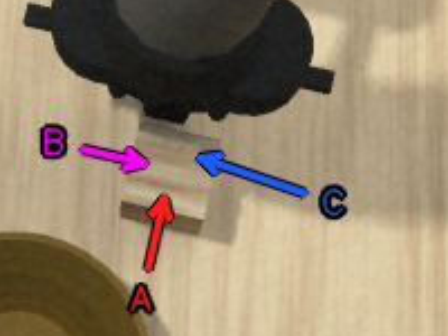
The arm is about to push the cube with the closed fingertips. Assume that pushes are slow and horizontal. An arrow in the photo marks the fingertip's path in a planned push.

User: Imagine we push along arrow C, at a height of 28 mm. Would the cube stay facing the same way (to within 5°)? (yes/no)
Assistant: no
